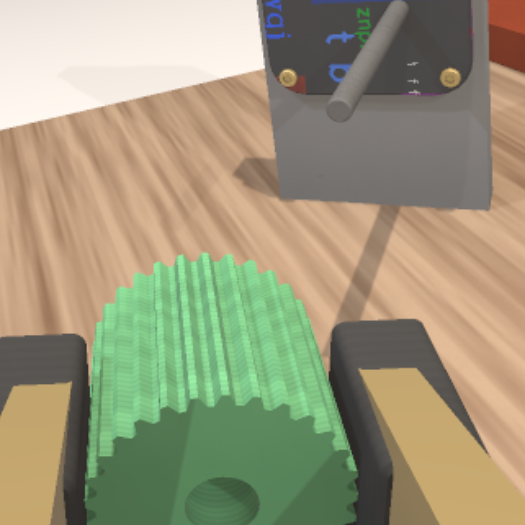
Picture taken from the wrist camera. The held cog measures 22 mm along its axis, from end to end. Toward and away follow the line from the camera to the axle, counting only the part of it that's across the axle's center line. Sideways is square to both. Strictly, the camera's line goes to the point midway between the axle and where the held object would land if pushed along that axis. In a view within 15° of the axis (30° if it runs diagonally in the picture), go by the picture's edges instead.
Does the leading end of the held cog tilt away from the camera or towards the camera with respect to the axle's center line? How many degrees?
away, 13°

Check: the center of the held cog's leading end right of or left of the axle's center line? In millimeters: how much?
right, 0.4 mm

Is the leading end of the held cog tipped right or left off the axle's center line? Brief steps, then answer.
Leading end at [202, 346]
20 mm back along its center line: [220, 492]
If it were straight, that would be at [122, 484]
The difference has a component of 88.4 px right
At about 11.61 px/mm, that's 88.4 / 11.61 = 7.6 mm
Its back end leans asin(7.6 / 20) = 22° that way, so its leading end points left
Final answer: left

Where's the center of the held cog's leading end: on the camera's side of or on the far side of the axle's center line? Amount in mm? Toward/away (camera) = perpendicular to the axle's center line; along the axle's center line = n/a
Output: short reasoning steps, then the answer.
Leading end at [202, 346], axle at [338, 110]
Gap along the axis ≈ 83.1 mm
Pushed straight on, it lands at [362, 74]
Its miss has a component of 43.6 px towards the camera
Scale that way ≈ 4.76 px/mm
Offset = 43.6 / 4.76 = 9.2 mm
Final answer: camera's side, 9.2 mm

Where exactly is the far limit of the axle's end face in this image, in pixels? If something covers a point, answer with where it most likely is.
[333, 119]

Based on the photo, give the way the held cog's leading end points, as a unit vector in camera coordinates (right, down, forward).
[-0.03, -0.38, 0.93]
